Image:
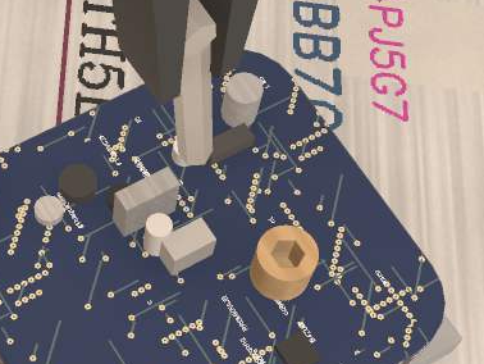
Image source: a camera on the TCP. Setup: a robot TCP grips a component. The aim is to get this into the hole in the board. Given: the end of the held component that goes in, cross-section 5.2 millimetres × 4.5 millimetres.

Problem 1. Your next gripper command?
Swing the component's tail end 6° to the right and 9° further from the camera, pivoting on its tip. Move the component 18.5 mm to the right and 2.1 mm nearer to the camera. Then guide it straight in.
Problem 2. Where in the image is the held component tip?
(195, 152)
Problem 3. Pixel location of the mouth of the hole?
(287, 252)
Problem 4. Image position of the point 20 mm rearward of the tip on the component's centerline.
(191, 82)
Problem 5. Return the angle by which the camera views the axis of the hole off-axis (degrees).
30
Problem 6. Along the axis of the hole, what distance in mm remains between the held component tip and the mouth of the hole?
17.0 mm
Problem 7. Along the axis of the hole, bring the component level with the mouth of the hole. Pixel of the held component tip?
(183, 210)
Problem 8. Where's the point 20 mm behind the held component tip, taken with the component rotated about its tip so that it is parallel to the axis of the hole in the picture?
(212, 66)
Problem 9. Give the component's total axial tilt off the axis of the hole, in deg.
11
